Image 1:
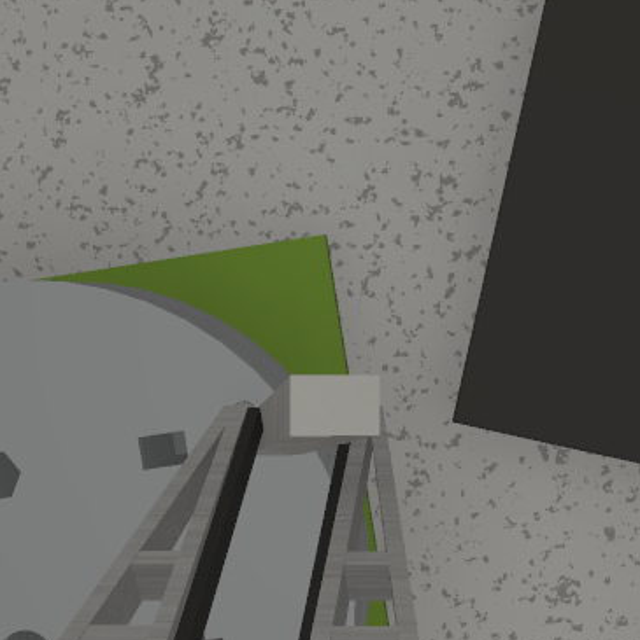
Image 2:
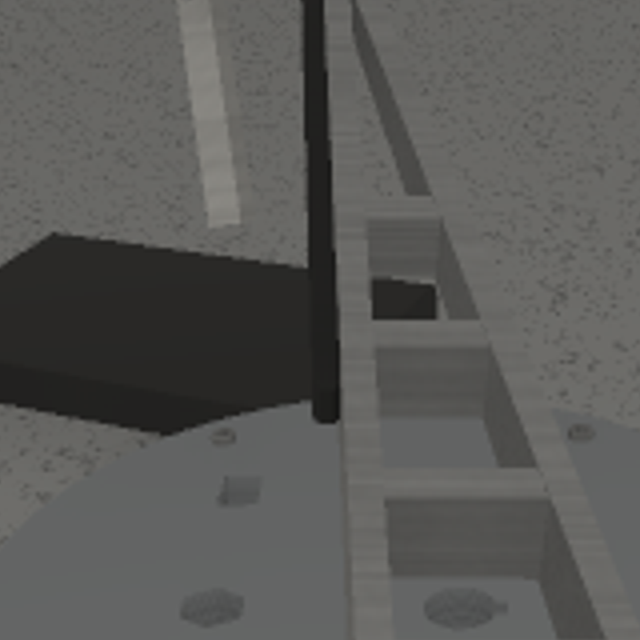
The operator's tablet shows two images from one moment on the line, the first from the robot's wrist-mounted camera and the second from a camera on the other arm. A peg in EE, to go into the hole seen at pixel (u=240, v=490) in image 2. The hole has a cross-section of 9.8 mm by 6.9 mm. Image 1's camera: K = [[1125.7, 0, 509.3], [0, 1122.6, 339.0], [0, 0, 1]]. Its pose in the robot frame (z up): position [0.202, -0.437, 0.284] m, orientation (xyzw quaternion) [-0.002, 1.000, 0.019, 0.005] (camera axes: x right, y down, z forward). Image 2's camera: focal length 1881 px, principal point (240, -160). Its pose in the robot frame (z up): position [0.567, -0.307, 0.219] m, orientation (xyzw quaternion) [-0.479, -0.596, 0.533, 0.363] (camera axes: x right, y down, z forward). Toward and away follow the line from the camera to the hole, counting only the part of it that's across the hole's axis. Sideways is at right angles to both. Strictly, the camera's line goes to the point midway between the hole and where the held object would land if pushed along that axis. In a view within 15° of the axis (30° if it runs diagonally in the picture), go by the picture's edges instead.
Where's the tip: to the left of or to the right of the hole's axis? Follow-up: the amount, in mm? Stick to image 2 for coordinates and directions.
3 mm right
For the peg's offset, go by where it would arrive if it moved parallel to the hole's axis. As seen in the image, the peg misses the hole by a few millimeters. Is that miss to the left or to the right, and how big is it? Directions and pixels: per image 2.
To the right, 3 mm
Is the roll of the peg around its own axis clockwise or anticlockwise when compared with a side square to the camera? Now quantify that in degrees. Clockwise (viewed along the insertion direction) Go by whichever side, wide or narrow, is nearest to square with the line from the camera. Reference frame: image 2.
Hard to tell from this view: somewhere between 37° clockwise and 2° clockwise. I'd look again from closer, or from another side.
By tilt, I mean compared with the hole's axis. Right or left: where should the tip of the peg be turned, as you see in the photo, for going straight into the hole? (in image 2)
left
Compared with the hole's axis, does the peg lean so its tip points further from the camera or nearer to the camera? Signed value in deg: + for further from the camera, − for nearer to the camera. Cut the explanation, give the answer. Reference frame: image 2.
-19
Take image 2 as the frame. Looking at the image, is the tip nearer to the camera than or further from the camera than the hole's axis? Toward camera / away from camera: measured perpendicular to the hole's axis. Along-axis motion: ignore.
Further
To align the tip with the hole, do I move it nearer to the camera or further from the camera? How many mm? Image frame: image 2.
32 mm nearer
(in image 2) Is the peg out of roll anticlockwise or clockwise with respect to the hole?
Clockwise
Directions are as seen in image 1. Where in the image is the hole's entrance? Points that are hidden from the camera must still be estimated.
(163, 450)
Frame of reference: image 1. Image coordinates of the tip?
(273, 437)
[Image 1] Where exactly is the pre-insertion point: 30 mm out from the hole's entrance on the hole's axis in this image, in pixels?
(110, 473)
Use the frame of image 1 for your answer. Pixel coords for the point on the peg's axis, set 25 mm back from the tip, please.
(285, 430)
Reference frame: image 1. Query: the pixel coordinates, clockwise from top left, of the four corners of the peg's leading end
(246, 419), (299, 418), (299, 454), (245, 455)
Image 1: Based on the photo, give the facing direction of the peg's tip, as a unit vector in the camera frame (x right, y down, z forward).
[-0.28, 0.12, 0.95]
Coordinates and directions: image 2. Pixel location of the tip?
(232, 222)
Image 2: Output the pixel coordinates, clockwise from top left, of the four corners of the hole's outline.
(225, 476), (263, 475), (256, 504), (217, 504)
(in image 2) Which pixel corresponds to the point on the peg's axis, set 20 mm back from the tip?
(217, 117)
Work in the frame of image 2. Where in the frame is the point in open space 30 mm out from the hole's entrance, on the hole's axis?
(227, 329)
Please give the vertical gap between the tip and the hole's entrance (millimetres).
37
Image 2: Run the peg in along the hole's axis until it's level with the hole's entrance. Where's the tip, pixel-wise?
(247, 404)
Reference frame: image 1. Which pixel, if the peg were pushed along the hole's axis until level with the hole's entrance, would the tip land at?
(312, 415)
